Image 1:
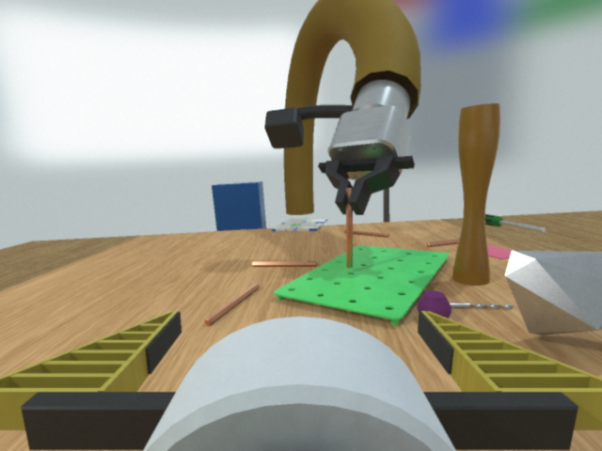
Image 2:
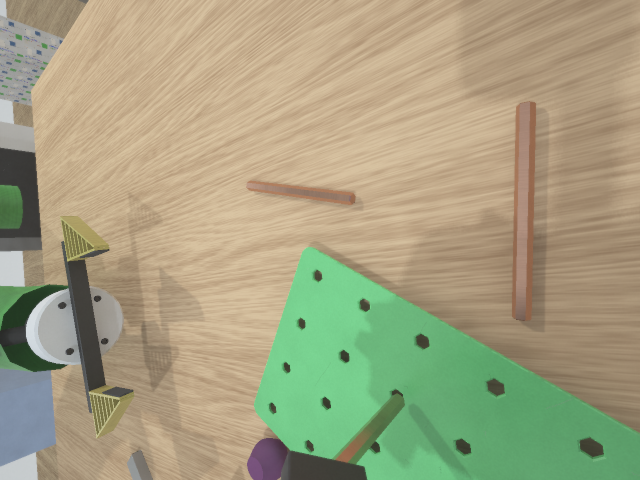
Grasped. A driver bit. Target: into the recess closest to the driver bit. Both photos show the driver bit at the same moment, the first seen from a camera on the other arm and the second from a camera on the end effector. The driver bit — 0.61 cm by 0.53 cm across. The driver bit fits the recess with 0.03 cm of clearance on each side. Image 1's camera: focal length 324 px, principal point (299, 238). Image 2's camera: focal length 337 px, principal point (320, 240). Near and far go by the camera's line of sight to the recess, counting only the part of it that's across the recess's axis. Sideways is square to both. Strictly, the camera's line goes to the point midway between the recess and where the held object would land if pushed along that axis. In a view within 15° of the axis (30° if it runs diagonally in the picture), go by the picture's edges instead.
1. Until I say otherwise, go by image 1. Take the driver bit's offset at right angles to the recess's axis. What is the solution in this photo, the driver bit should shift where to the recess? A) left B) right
B
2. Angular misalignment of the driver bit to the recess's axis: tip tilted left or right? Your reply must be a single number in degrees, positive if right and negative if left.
-2
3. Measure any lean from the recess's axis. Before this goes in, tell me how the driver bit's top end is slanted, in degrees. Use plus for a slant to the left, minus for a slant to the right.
-2°
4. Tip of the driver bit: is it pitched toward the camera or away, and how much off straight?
Toward, 2°
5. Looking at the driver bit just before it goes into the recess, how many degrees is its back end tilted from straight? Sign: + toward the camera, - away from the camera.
-2°
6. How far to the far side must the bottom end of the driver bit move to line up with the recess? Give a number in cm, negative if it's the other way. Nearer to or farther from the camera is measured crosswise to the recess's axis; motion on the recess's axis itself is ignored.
-0.33
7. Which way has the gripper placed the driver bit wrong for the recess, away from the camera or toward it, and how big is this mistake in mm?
Away from the camera, 3.3 mm.
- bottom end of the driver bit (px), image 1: (349, 267)
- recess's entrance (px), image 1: (351, 273)
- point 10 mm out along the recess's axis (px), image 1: (351, 263)
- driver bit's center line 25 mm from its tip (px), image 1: (349, 241)
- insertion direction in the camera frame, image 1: [0.06, 0.98, 0.21]
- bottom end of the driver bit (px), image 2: (398, 400)
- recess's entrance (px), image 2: (396, 397)
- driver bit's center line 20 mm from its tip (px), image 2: (377, 424)
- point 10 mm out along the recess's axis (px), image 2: (385, 407)
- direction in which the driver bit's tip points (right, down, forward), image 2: [0.58, -0.05, 0.81]
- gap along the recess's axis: 0.49 cm
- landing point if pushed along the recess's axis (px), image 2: (403, 395)
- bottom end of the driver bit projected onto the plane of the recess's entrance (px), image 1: (349, 272)
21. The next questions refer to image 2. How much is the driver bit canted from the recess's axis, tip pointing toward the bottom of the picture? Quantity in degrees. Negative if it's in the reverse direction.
-3
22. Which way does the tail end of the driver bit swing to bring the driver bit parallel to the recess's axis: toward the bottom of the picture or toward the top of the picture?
up
